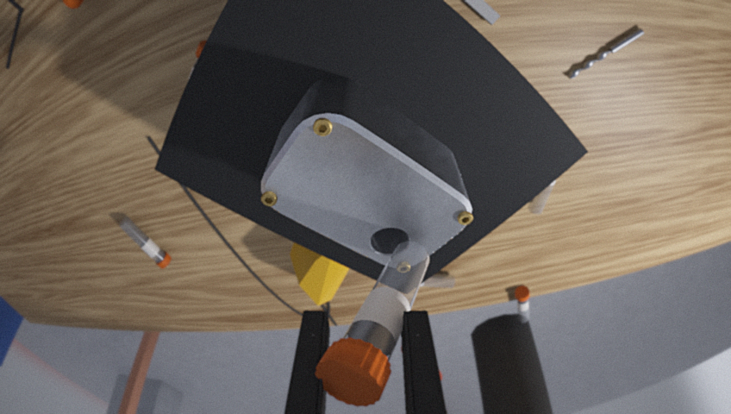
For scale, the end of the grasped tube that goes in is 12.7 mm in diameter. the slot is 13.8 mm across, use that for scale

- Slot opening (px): (390, 242)
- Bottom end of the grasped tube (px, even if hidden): (412, 255)
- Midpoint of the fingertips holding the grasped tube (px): (365, 321)
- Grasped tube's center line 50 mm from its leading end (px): (363, 353)
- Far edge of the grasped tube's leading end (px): (411, 269)
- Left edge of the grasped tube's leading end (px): (396, 255)
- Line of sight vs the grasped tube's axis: 32°
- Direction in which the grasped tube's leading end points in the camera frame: [0.34, -0.36, 0.87]
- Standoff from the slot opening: 4.0 mm
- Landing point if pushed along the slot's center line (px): (411, 247)

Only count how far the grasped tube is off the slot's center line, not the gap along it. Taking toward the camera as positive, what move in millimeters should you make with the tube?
3.8 mm

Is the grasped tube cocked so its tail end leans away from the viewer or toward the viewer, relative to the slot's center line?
Toward

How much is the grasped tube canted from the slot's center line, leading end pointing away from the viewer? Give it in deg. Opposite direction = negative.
21
